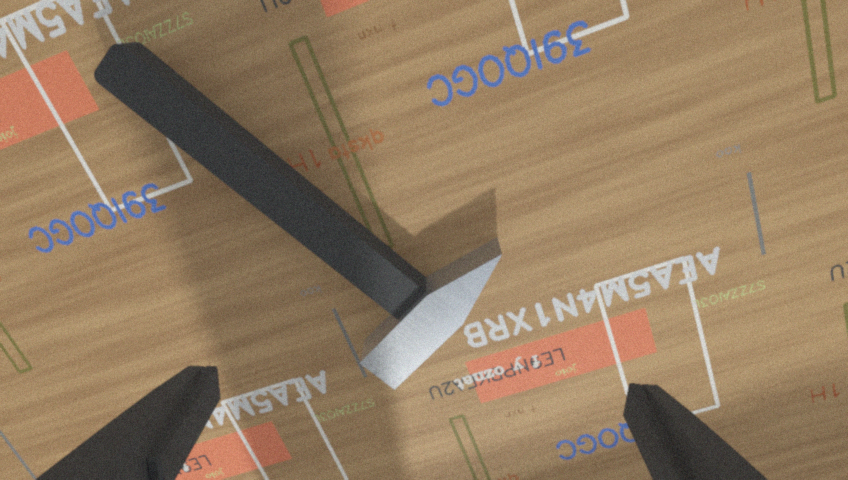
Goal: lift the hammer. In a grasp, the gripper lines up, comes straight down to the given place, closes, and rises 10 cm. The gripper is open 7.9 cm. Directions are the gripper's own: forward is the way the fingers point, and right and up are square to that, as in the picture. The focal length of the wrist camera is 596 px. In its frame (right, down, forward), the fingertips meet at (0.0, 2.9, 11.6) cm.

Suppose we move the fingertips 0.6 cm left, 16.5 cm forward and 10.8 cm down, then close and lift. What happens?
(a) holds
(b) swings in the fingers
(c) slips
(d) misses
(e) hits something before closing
c
